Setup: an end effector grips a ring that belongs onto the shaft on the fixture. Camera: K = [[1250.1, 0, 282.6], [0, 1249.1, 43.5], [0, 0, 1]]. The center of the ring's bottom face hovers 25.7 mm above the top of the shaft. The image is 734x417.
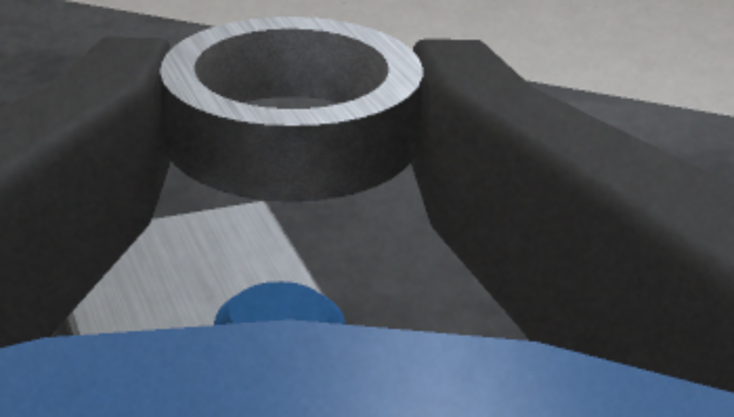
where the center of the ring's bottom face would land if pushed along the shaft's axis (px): x=289, y=315

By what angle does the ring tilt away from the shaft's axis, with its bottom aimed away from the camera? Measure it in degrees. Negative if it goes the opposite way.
0

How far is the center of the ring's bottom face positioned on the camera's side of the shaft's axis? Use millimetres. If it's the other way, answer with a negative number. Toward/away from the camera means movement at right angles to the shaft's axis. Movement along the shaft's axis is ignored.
1.1

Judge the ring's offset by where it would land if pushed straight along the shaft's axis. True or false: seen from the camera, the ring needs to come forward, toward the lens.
False
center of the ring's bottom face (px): x=291, y=138
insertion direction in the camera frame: [0.00, 0.92, 0.40]
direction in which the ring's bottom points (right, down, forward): [0.00, 0.92, 0.40]
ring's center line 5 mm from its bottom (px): x=291, y=100
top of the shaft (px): x=279, y=309

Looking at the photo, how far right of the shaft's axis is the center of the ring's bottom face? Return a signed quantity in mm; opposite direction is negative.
1.3
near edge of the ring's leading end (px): x=291, y=203
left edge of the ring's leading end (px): x=164, y=137
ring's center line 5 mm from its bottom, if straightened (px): x=291, y=100
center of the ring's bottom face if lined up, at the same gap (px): x=280, y=133
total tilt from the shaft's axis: 0°
